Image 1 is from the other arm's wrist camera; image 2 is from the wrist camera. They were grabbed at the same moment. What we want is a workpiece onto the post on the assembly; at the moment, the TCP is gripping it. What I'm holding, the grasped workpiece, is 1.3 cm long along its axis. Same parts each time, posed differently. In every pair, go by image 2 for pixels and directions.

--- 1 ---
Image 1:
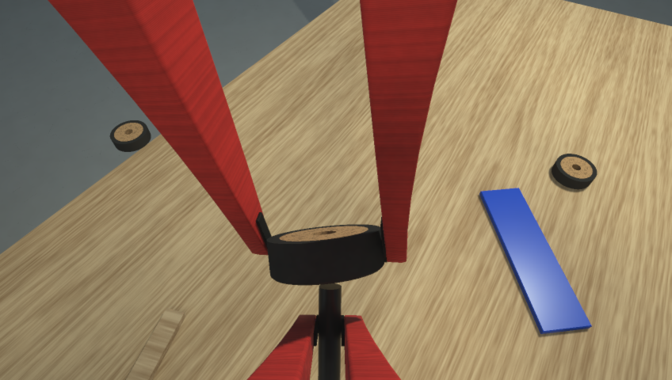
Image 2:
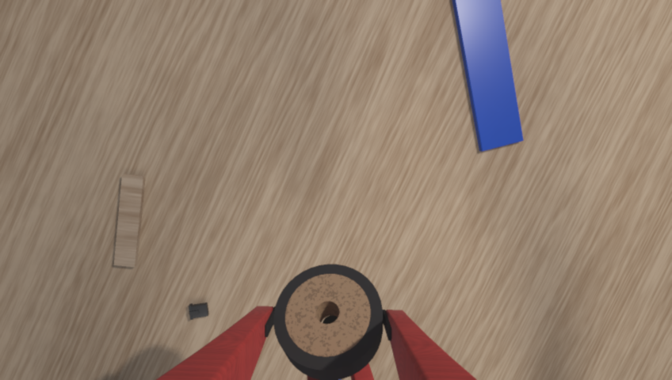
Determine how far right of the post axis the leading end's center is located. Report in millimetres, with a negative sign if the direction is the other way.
0
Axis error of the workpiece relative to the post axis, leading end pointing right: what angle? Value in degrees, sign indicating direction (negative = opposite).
6
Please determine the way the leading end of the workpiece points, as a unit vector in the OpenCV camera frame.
[0.10, 0.65, 0.75]

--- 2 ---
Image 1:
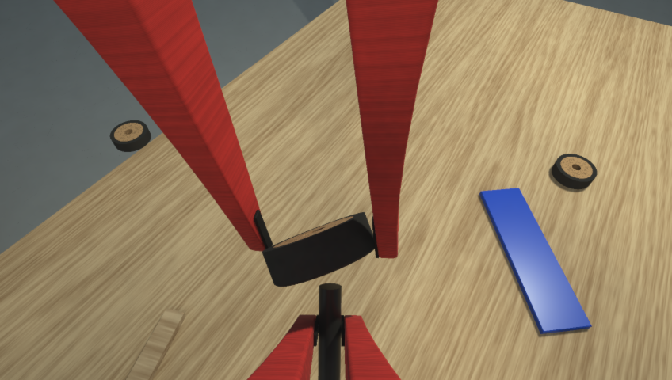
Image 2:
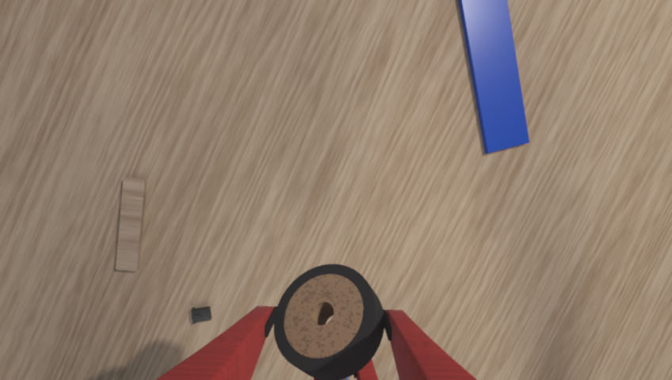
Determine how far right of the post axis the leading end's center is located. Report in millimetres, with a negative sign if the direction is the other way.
-2
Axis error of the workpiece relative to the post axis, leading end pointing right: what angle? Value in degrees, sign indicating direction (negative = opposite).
22
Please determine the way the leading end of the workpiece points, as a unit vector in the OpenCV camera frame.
[0.35, 0.60, 0.72]

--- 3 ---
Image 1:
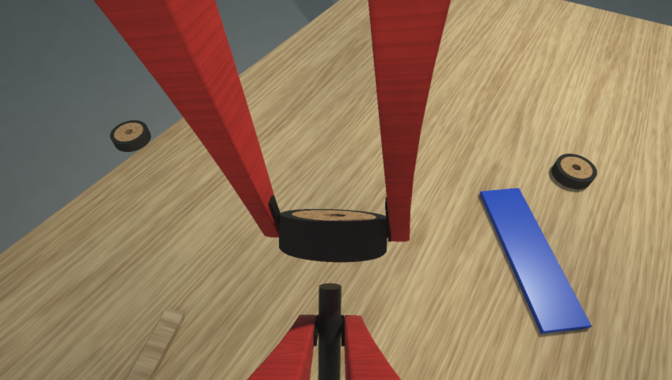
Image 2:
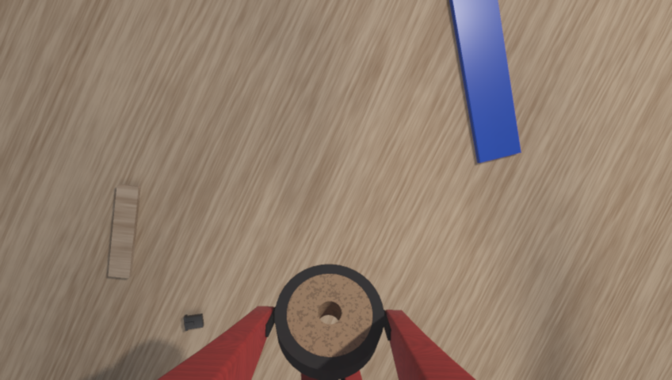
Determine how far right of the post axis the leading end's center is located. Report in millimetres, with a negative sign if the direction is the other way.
0
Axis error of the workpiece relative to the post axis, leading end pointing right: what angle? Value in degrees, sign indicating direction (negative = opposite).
-2
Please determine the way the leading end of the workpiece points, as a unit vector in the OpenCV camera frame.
[-0.06, 0.65, 0.76]
